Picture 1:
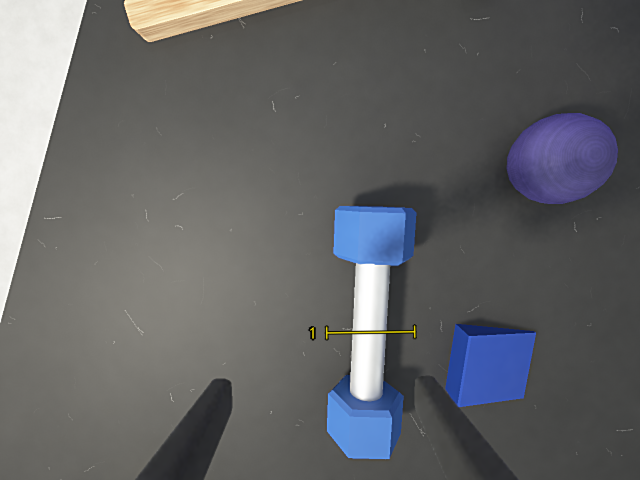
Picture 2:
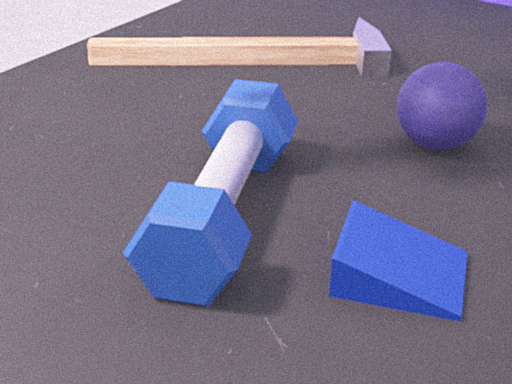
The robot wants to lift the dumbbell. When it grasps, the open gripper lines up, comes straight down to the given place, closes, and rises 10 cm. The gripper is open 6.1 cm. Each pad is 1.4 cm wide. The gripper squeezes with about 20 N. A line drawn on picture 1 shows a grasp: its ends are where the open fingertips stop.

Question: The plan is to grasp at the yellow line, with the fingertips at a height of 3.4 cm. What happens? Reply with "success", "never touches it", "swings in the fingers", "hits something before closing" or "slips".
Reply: slips
